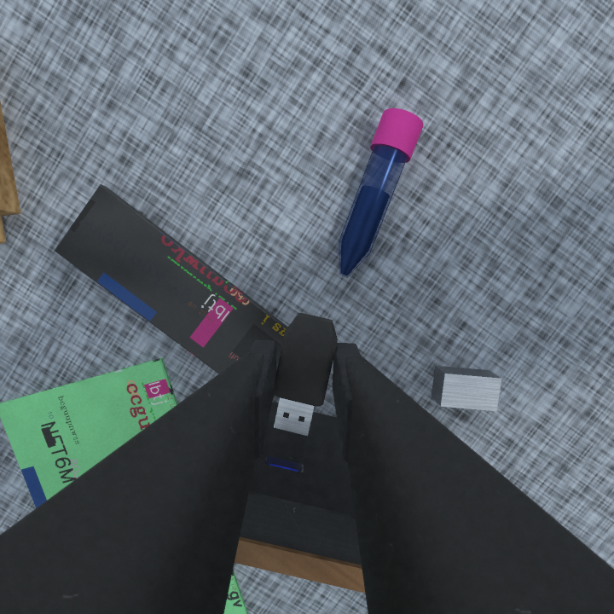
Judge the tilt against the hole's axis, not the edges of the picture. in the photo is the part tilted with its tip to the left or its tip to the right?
right
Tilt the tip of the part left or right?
Left
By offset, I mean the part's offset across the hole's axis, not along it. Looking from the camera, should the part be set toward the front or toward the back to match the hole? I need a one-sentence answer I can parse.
It should be set toward the front.
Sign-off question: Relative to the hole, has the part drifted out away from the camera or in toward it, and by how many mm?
Out away from the camera, 5.8 mm
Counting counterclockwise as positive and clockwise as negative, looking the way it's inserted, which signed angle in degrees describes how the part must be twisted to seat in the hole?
5°
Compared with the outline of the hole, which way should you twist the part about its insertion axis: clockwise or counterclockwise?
Twist it counterclockwise.
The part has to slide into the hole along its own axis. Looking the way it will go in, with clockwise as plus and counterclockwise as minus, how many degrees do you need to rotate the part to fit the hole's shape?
-5°
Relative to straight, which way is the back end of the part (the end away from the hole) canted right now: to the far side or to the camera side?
Camera side
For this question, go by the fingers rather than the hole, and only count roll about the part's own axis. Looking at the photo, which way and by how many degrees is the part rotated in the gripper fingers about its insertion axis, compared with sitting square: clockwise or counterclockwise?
clockwise, 6°
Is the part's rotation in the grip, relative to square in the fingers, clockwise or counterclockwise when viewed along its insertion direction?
Clockwise
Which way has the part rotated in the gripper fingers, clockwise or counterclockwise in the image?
Clockwise
